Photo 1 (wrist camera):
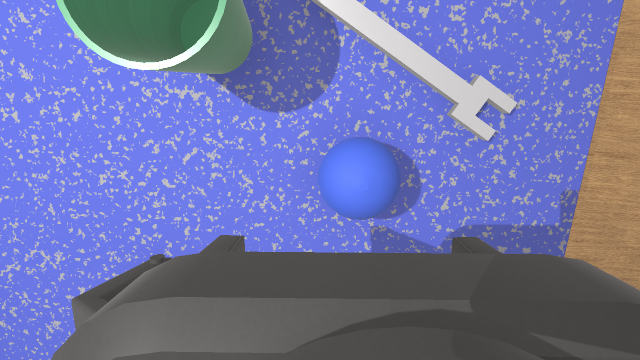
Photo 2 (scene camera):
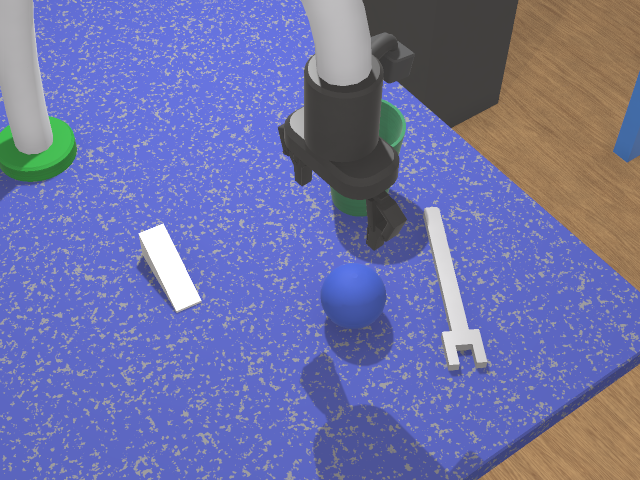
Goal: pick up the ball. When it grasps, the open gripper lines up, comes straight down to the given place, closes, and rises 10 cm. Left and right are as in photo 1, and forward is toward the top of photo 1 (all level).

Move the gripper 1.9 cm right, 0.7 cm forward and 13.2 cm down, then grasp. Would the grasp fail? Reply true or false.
false

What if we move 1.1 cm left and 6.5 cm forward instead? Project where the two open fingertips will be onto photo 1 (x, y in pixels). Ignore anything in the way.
(210, 90) and (435, 91)

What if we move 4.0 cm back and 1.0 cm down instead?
(253, 317) and (436, 319)
